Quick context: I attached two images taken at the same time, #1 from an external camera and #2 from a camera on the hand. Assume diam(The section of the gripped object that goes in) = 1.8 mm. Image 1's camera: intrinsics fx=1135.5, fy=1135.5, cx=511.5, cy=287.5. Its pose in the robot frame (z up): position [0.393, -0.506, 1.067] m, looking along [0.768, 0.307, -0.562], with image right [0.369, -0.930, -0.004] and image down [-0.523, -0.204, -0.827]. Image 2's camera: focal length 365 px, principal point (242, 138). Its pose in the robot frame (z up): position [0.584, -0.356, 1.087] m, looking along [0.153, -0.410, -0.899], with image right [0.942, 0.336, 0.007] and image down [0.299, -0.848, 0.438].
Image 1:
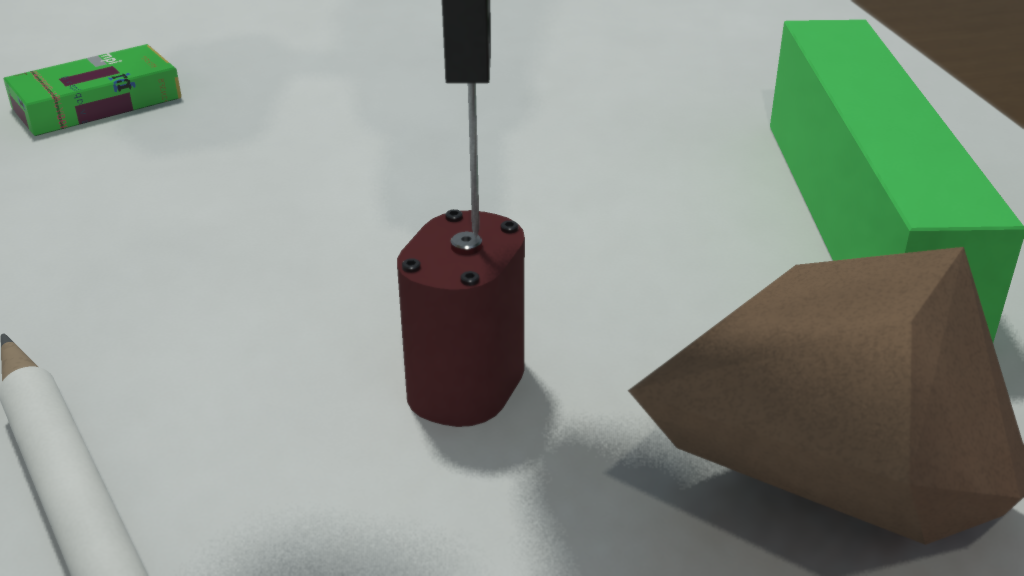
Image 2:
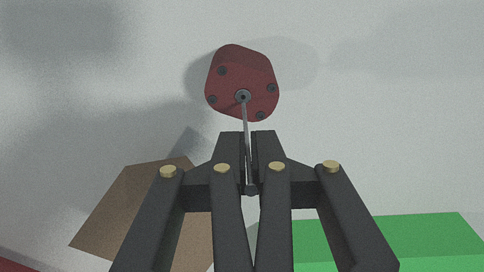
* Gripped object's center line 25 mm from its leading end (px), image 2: (245, 123)
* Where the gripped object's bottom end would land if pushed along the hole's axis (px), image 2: (243, 101)
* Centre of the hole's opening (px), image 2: (243, 97)
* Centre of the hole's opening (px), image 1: (466, 238)
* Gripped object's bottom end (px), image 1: (476, 238)
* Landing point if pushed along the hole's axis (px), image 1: (476, 238)

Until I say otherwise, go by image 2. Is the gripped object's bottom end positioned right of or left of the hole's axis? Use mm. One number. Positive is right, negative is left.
0.0

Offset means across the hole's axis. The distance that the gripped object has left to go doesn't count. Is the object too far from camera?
Yes
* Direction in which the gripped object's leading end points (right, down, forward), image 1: [0.01, 0.84, 0.54]

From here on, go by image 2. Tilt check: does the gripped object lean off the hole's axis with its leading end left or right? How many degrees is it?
Left, 1°
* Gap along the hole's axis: 0.2 mm
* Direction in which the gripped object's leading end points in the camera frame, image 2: [-0.03, -0.44, 0.90]
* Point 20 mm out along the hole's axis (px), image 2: (243, 113)
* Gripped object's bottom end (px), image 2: (243, 102)
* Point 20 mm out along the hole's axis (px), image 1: (463, 164)
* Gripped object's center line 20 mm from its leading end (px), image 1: (473, 163)

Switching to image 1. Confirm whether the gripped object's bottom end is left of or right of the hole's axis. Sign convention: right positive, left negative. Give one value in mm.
2.3

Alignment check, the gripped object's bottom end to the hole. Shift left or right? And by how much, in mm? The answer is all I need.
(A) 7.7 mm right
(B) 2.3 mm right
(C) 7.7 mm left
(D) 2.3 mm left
D
